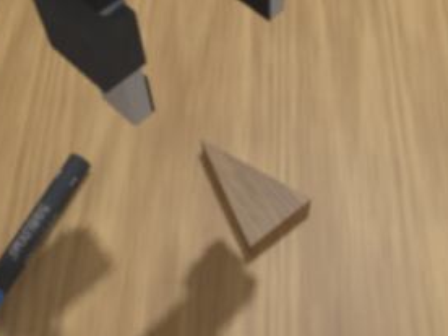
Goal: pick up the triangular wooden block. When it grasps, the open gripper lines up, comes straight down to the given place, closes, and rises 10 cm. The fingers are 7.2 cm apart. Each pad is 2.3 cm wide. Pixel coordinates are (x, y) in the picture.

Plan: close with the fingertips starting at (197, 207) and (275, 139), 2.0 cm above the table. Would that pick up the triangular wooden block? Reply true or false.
false
